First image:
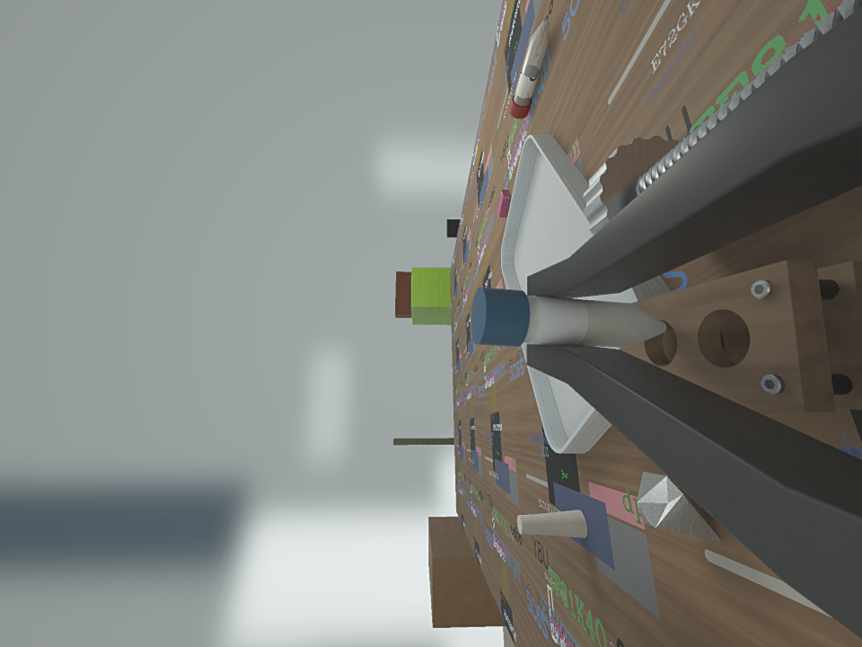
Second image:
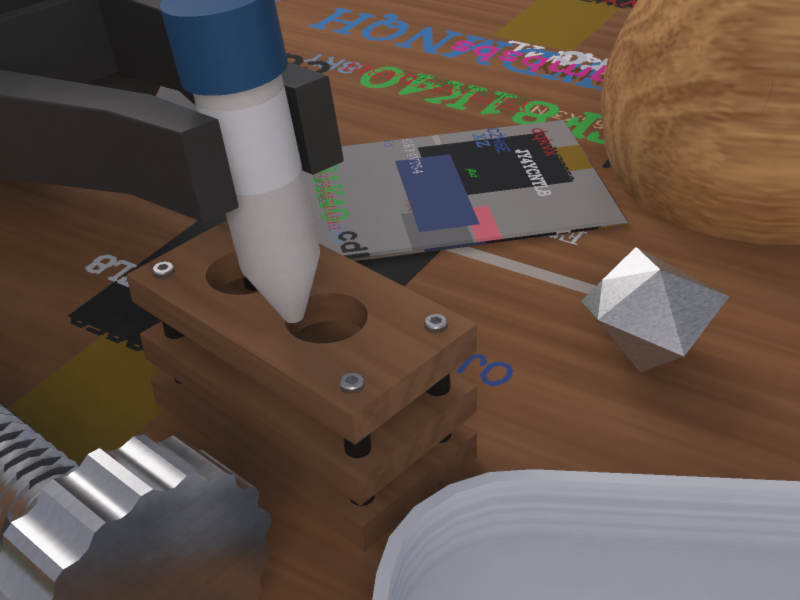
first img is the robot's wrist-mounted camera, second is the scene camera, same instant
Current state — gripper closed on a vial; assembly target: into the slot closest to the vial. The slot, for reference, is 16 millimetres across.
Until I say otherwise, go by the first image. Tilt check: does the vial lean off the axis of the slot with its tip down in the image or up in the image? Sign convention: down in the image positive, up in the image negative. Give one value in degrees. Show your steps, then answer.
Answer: Tip at [662, 327]
50 mm back along its center line: [519, 318]
If it were straight, that would be at [514, 327]
The difference has a component of 8.1 px up in the image
At about 3.08 px/mm, that's 8.1 / 3.08 = 2.6 mm
Its rear end leans asin(2.6 / 50) = 3° that way, so its tip points down in the image
So: +3
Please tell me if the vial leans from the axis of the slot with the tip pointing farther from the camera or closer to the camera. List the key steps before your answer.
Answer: If it were straight, the vial would be seen about 54° from end-on
It's seen about 49° from end-on
Its rear end leans 54 - 49 = 5° closer to the camera, so its tip points farther from the camera
So: farther
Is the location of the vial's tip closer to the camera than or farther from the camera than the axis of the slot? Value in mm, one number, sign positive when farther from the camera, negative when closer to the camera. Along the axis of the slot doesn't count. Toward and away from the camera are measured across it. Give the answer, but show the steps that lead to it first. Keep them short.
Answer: The first image: tip at [662, 327], slot at [659, 343]
The second image: tip at [294, 317], slot at [326, 317]
Let g be the gap along the axis, d the offset away from the first image's camera, and s the offset downward in the first image
s ≈ -5.2 mm
In the first image it looks -0.8 mm out along the axis: 0.81 g + 0.59 d + 0.01 s = -0.8
In the second image it looks 0.7 mm out along the axis: 0.8 g - 0.49 d + 0.36 s = 0.7
Solving: g = 1.3 mm, d = -3.1 mm
So: -3.1
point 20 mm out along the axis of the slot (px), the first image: [602, 343]
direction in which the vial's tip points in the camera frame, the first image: [0.99, 0.06, 0.12]
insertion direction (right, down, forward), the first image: [1.00, 0.00, 0.03]
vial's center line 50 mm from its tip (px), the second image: [235, 74]
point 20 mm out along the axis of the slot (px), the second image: [317, 230]
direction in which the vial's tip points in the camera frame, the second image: [0.14, 0.81, 0.56]
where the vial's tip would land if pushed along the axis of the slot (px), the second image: [295, 322]
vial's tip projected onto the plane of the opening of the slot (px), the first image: [665, 327]
